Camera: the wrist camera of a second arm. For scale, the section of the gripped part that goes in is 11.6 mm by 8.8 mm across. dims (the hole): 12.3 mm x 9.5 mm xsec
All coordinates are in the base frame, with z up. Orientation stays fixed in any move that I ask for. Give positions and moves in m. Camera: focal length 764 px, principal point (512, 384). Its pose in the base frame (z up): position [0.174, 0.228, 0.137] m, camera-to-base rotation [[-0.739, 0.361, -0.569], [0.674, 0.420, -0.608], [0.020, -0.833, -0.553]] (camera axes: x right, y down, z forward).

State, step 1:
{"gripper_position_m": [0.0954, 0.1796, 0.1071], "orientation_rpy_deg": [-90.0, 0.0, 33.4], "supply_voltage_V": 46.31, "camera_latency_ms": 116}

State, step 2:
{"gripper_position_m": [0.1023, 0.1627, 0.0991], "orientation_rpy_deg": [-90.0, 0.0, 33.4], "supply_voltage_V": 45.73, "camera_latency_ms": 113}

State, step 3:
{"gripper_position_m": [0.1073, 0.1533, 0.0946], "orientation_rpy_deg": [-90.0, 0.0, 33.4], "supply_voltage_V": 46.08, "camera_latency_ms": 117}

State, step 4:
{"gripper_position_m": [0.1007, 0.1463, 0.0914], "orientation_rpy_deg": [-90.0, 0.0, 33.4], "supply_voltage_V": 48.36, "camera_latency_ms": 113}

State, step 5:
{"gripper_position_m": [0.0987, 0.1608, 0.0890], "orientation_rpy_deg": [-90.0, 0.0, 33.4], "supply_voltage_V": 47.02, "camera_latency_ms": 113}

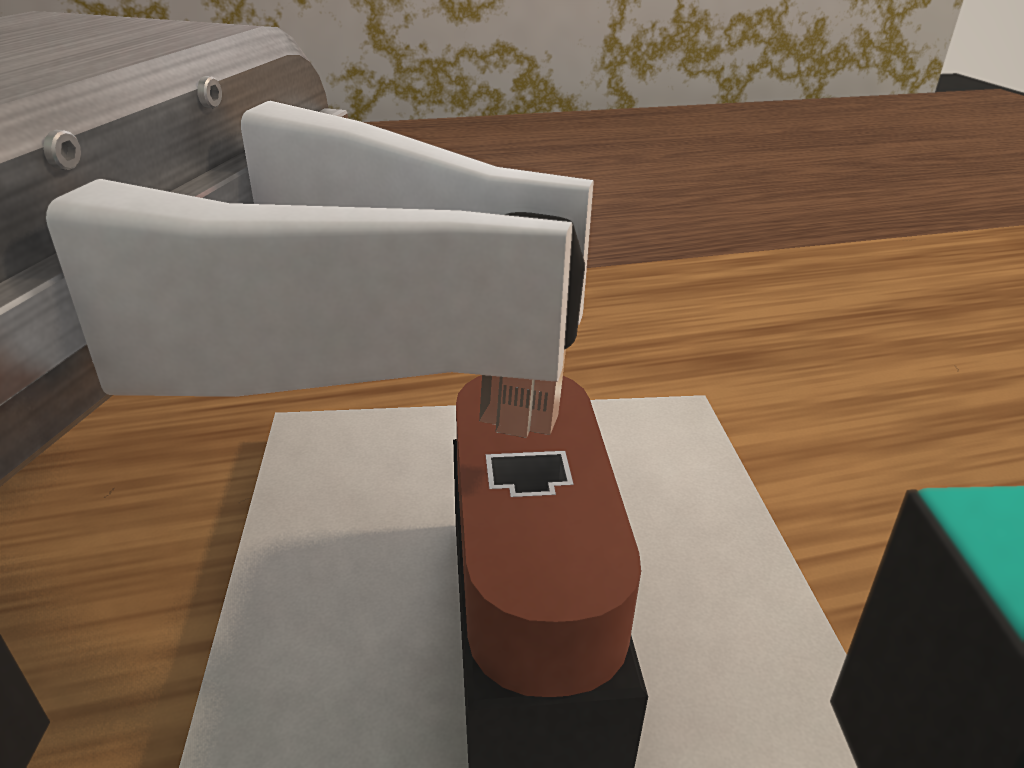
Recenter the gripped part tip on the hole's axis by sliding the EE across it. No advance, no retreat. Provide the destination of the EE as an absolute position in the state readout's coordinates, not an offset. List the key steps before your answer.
Now at [0.0987, 0.1608, 0.0890]
Move by [-0.0016, 0.0010, 0.0000]
x: 0.0987 - 0.0016 = 0.0971
y: 0.1608 + 0.0010 = 0.1618
z: 0.0890 + 0.0000 = 0.0890
Answer: [0.0971, 0.1618, 0.0890]
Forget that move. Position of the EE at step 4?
[0.1007, 0.1463, 0.0914]
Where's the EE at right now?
[0.0987, 0.1608, 0.0890]
